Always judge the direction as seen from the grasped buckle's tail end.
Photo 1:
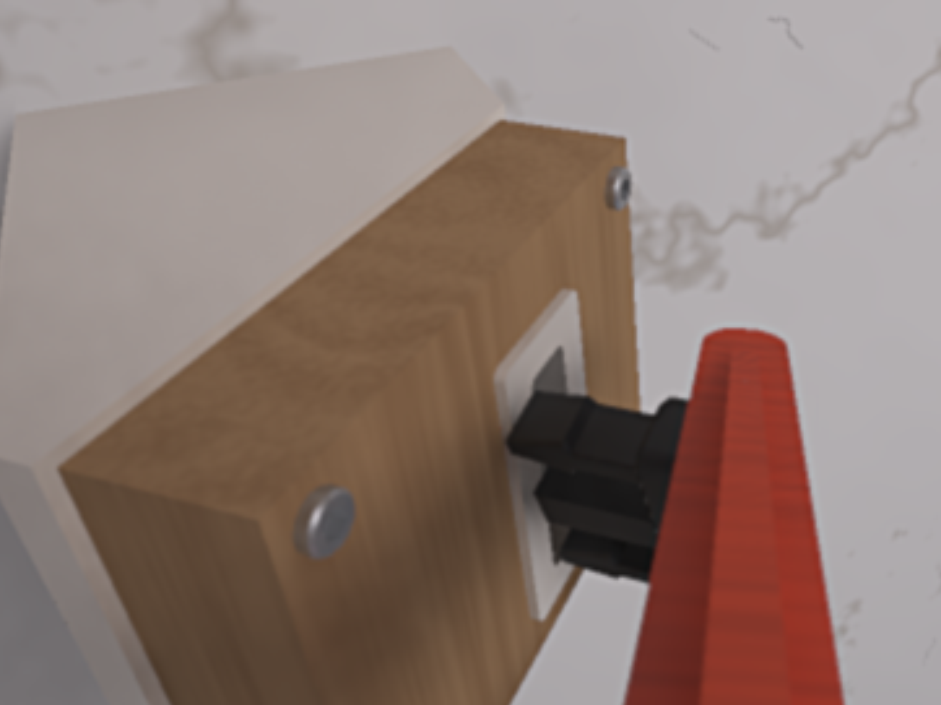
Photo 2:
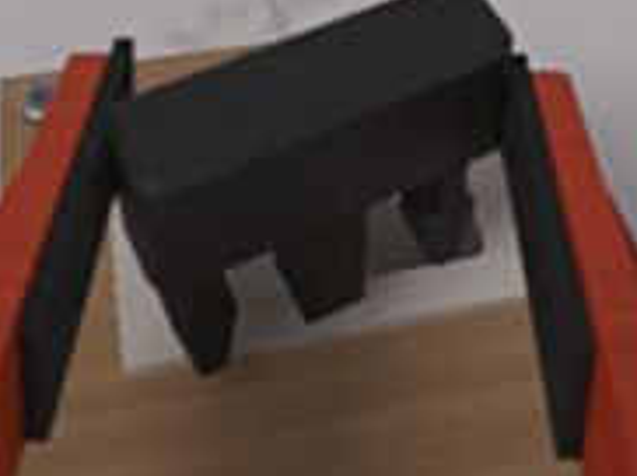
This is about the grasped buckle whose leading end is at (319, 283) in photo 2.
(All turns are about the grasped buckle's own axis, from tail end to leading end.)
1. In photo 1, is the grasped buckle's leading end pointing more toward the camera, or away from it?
Away

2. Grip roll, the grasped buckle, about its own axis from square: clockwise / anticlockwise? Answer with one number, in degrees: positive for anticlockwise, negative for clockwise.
+28

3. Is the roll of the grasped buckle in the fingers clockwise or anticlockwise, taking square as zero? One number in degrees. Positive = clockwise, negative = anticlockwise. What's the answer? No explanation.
-28
